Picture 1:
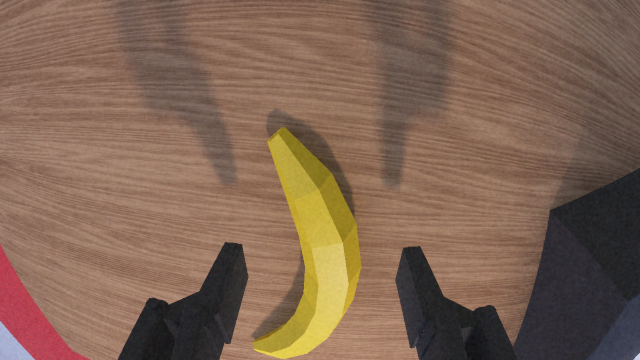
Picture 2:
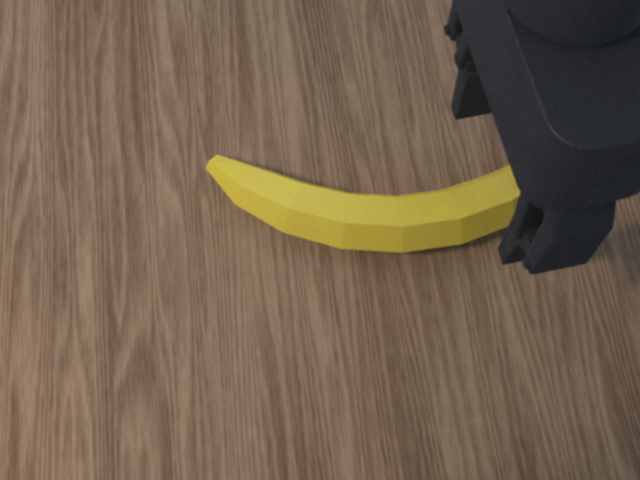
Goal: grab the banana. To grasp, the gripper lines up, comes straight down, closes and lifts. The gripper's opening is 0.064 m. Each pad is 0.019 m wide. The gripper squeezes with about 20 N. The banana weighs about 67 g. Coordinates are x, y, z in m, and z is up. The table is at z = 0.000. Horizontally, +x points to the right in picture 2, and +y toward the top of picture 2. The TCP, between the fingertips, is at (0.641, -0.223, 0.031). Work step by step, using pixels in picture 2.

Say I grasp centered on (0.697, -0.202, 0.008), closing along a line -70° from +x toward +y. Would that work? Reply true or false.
Open fingertips: (573, 105) and (636, 218)
Their height above the table: 0.008 m
Way in: clear.
Between the pads: nothing. They close 0.001 m to the side of it.
Answer: false
